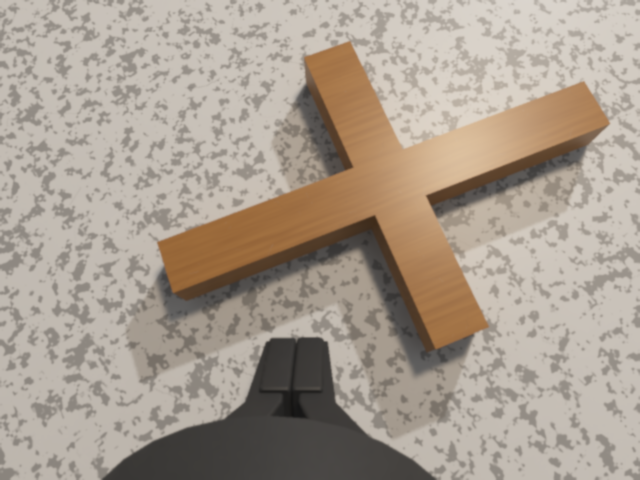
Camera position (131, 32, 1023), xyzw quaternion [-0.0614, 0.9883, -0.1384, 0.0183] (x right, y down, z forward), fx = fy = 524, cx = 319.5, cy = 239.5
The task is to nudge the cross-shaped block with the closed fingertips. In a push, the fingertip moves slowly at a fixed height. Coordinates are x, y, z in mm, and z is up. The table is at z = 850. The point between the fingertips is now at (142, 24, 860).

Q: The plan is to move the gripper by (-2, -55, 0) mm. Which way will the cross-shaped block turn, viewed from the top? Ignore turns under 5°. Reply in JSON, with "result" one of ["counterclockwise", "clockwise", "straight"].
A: {"result": "clockwise"}

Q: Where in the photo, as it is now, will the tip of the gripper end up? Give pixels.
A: (325, 193)

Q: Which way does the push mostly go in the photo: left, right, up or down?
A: up

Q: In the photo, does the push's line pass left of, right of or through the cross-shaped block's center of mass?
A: Left of it
